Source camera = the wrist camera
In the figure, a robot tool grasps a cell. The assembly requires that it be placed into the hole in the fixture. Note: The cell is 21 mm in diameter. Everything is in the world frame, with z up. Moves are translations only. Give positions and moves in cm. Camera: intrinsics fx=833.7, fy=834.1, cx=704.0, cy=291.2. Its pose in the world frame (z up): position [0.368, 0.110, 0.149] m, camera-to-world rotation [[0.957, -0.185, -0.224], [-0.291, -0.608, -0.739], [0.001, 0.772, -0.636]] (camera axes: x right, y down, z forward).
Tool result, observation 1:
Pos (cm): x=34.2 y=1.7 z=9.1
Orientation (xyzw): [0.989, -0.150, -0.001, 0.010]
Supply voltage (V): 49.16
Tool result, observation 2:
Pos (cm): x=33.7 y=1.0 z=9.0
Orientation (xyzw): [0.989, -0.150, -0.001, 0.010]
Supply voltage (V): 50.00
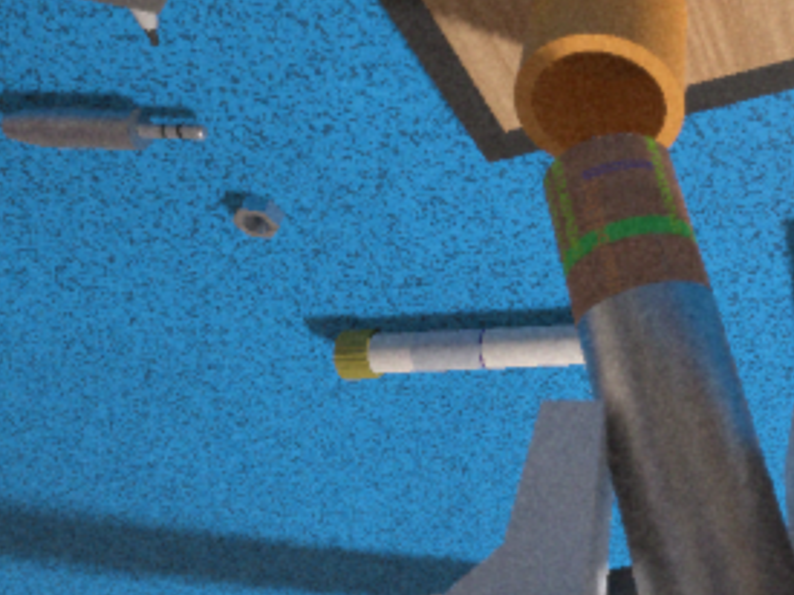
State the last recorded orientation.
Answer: [0.989, -0.150, -0.001, 0.010]

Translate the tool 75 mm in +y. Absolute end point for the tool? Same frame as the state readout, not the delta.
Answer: x=33.7 y=8.5 z=9.0

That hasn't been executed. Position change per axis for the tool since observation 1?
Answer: x=-0.5 y=-0.7 z=-0.1

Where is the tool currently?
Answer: x=33.7 y=1.0 z=9.0

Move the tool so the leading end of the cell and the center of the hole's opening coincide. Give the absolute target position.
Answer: x=33.7 y=1.5 z=8.0
